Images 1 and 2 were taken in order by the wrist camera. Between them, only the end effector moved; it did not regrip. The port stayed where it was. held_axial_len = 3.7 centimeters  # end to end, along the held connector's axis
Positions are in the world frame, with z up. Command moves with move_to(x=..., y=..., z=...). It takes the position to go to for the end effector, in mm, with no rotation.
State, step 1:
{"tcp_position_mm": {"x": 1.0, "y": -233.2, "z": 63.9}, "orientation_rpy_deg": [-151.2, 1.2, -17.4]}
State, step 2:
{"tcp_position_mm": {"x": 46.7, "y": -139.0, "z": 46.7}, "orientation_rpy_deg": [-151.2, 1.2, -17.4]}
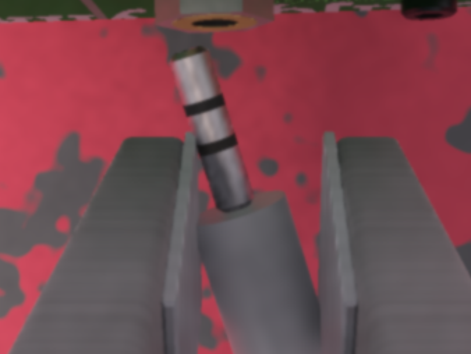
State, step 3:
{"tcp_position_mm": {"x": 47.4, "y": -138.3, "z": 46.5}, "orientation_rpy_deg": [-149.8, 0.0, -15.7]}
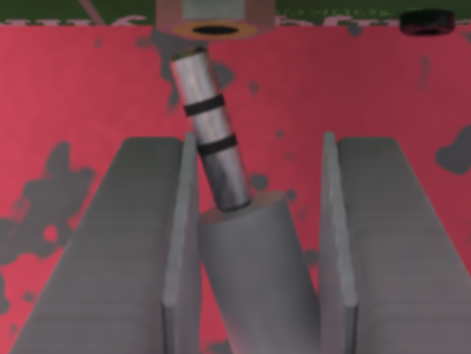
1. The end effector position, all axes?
{"x": 47.4, "y": -138.3, "z": 46.5}
